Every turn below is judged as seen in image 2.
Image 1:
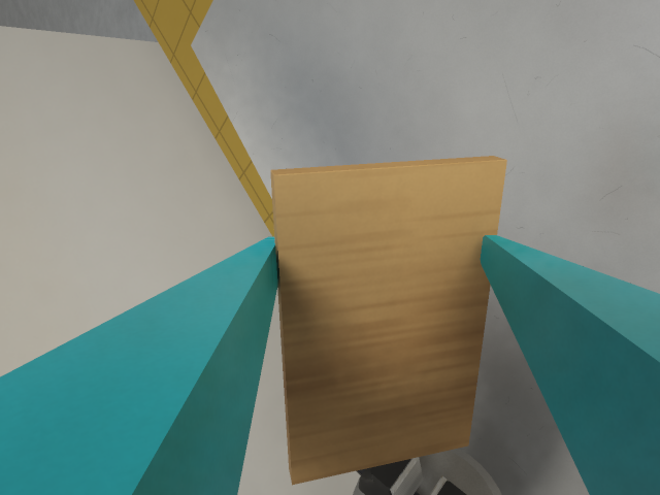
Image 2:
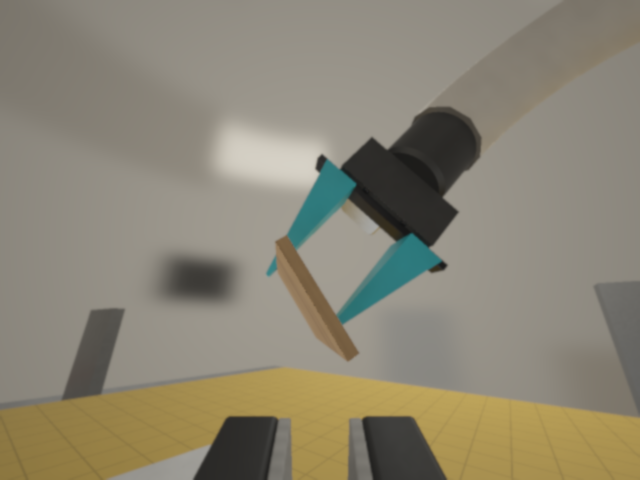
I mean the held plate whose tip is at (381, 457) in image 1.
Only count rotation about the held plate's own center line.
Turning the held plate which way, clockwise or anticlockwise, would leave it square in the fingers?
Anticlockwise
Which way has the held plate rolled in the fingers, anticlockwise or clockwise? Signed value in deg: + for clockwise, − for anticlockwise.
15
